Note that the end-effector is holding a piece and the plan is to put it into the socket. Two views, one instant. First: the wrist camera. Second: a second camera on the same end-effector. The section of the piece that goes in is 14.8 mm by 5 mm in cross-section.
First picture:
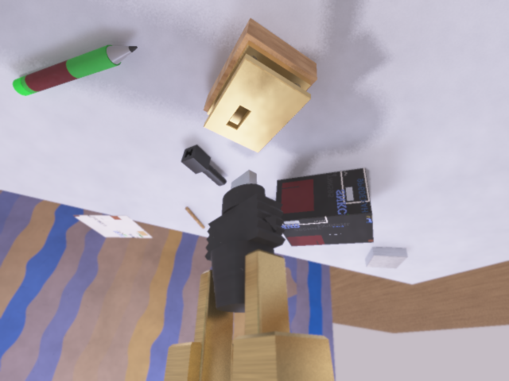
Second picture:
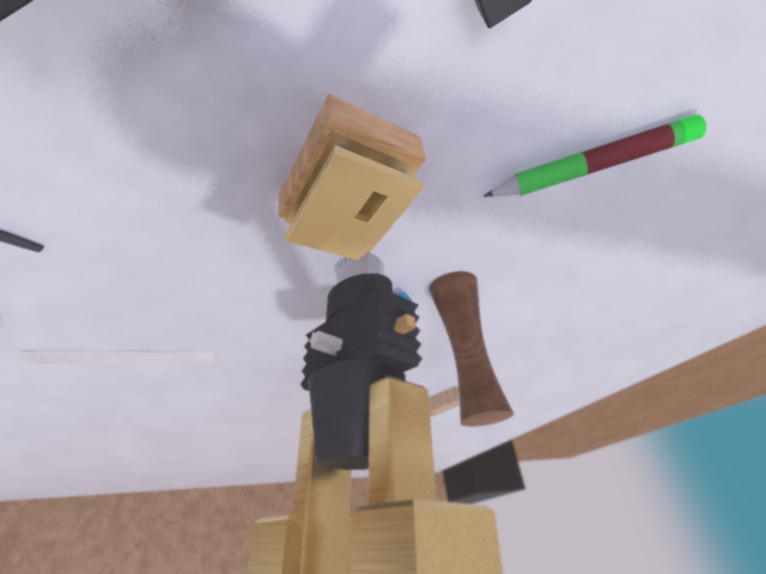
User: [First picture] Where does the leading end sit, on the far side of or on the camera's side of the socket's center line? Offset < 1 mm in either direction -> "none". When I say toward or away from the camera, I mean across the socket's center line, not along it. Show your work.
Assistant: The first picture: leading end at [243, 177], socket at [238, 118]
The second picture: leading end at [360, 264], socket at [370, 208]
Let g be the gap along the axis, d the offset away from the first picture's camera, and s the offset to the right in the first picture
s ≈ 8.0 mm
In the first picture it looks 28.1 mm out along the axis: 0.68 g + 0.73 d - 0.03 s = 28.1
In the second picture it looks 17.8 mm out along the axis: 0.72 g - 0.68 d - 0.16 s = 17.8
Solving: g = 33.6 mm, d = 7.5 mm
=> Far side

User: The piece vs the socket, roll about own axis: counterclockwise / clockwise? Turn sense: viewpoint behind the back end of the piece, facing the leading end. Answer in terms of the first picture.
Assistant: Clockwise

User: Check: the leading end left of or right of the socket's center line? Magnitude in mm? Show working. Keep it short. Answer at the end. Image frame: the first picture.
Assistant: Leading end at [243, 177], socket at [238, 118]
Gap along the axis ≈ 33.7 mm
Pushed straight in, it lands at [250, 130]
Its miss has a component of 14.2 px right
Scale that way ≈ 1.78 px/mm
Offset = 14.2 / 1.78 = 8.0 mm
=> Right, 8.0 mm

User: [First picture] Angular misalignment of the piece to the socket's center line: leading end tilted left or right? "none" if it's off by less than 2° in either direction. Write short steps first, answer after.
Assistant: Leading end at [243, 177]
50 mm back along its center line: [242, 277]
If it were straight, that would be at [229, 276]
The difference has a component of 12.8 px right
At about 2.45 px/mm, that's 12.8 / 2.45 = 5.2 mm
Its back end leans asin(5.2 / 50) = 6° that way, so its leading end points left
=> Left

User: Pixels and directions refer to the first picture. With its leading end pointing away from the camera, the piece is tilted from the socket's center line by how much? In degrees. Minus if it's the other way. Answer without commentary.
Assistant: 1
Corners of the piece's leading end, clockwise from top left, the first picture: [231, 182], [248, 169], [256, 173], [238, 185]
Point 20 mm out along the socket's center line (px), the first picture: [233, 145]
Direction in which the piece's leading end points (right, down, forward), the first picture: [-0.01, -0.84, 0.55]
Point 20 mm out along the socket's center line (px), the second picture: [376, 247]
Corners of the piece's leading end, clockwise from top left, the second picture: [341, 271], [367, 251], [379, 257], [352, 276]
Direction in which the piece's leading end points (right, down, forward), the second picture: [-0.01, -0.84, 0.55]
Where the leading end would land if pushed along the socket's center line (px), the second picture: [352, 193]

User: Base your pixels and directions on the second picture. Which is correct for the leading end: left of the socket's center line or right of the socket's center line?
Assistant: Left

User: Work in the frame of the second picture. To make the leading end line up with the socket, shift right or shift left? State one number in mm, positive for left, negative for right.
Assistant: -6.4
